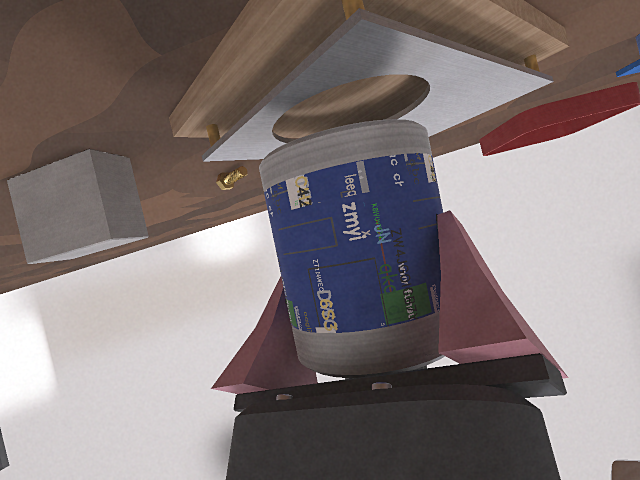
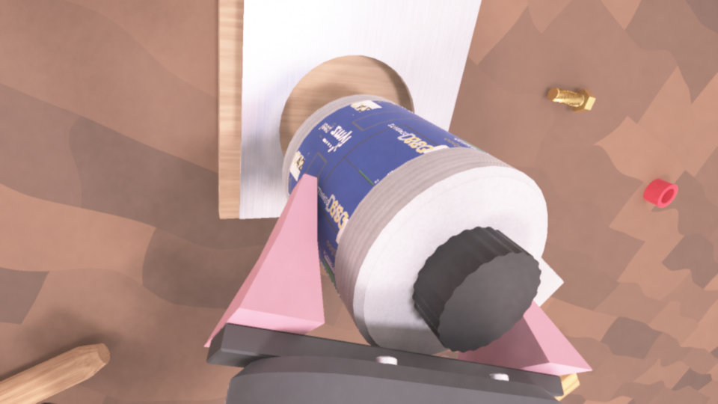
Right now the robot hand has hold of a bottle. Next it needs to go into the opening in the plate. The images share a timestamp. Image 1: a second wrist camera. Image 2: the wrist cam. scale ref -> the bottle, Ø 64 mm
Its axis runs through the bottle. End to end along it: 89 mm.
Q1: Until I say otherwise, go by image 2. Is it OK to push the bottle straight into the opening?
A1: Not yet. Tilt the bottle's tail end 2° left, pivoting on its leading end. Shift the bottle 4.2 mm right and 11.6 mm up in the image. Then slide it straight in.

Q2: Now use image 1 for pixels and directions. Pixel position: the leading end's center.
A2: (340, 148)

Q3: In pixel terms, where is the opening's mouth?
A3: (349, 116)

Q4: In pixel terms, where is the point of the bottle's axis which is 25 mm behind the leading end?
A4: (353, 212)

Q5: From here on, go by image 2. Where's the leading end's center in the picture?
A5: (353, 167)

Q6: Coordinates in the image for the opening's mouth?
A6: (351, 130)

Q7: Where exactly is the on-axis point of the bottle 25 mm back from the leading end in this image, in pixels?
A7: (379, 193)

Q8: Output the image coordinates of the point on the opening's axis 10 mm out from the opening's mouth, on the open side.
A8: (359, 137)

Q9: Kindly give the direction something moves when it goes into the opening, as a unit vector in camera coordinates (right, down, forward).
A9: [-0.36, -0.45, 0.82]

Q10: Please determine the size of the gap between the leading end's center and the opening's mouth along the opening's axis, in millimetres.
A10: 14.4

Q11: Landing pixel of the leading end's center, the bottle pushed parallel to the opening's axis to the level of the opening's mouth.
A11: (342, 155)

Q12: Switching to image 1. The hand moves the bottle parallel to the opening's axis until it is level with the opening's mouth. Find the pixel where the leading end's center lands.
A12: (331, 112)

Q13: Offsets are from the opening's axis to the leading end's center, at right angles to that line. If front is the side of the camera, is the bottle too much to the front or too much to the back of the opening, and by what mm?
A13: Too much to the front, 10.6 mm.
